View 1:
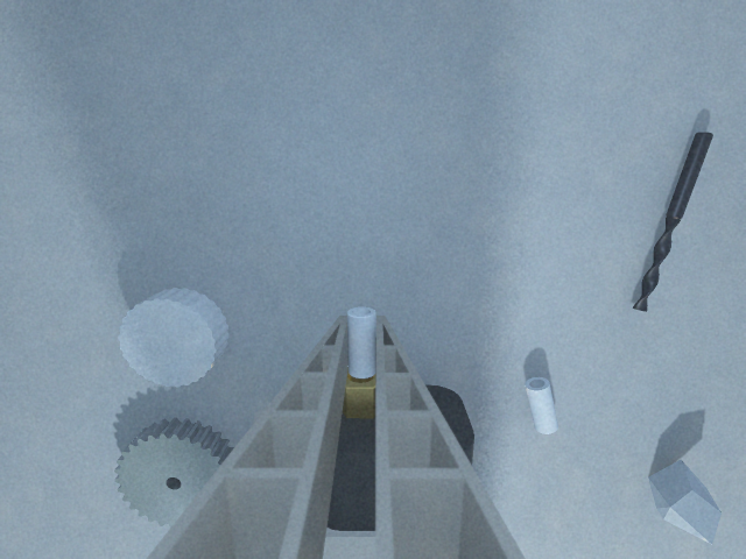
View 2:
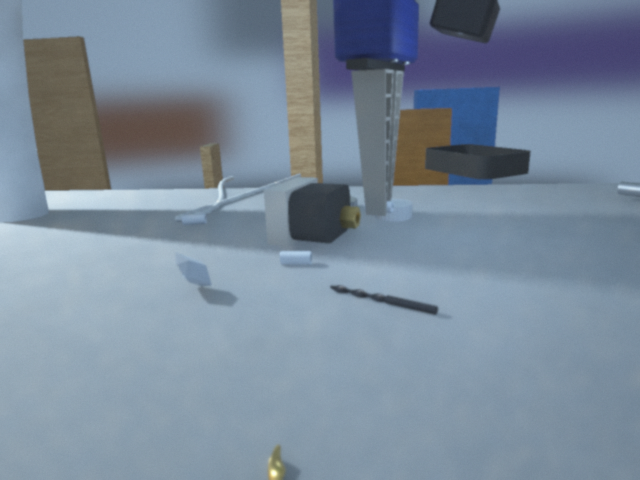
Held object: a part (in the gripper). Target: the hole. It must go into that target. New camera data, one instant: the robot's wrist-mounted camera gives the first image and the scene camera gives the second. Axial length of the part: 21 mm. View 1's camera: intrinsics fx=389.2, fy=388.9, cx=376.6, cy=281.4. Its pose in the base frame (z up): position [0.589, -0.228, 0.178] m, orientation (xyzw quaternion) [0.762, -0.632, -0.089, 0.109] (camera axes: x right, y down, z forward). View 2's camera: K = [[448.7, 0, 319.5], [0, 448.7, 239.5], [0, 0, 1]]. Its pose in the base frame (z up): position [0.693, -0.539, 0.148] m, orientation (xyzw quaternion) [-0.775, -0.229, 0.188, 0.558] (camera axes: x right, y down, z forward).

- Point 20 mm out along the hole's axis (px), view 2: (381, 219)
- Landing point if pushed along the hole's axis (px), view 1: (362, 391)
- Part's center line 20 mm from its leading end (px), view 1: (361, 314)
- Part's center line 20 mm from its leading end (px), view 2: (391, 207)
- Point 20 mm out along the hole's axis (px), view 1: (360, 324)
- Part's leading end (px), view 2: (366, 206)
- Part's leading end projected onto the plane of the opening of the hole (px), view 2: (357, 205)
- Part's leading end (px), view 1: (362, 371)
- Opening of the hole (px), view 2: (357, 217)
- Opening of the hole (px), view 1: (360, 375)
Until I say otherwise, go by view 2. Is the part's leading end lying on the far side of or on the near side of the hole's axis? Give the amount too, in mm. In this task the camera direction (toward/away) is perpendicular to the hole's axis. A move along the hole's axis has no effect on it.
Near side, 3.7 mm
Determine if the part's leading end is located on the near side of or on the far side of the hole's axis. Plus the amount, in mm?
Near side, 3.7 mm
